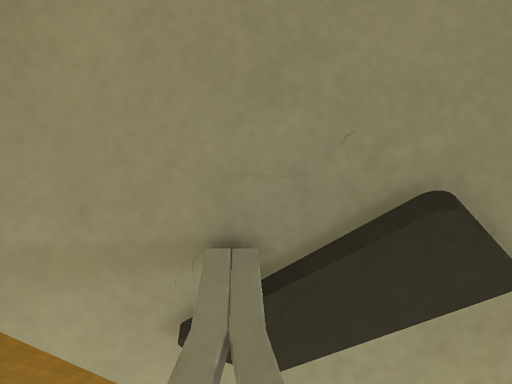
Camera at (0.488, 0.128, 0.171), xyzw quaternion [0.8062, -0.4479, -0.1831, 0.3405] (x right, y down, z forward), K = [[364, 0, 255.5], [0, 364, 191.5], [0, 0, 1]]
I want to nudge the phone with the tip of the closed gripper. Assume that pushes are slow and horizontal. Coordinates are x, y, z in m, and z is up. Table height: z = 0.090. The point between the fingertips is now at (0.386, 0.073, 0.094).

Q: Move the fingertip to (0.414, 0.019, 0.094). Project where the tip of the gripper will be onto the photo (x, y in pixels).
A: (389, 268)

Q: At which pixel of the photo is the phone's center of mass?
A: (328, 309)

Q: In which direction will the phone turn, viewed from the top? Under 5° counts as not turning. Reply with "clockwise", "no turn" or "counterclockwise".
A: clockwise
